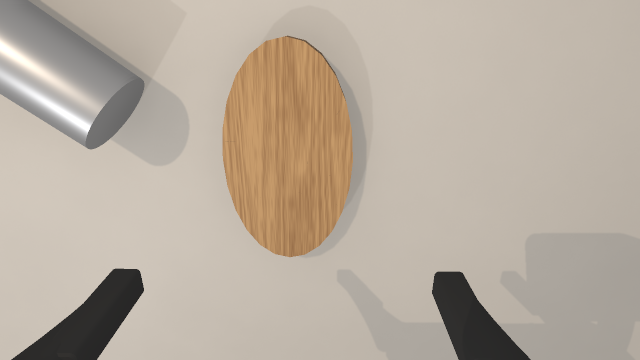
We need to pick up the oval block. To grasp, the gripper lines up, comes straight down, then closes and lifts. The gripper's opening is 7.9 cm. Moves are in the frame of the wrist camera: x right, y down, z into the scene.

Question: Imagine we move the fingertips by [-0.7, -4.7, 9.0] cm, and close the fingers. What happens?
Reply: It's held firmly, and lifts cleanly.
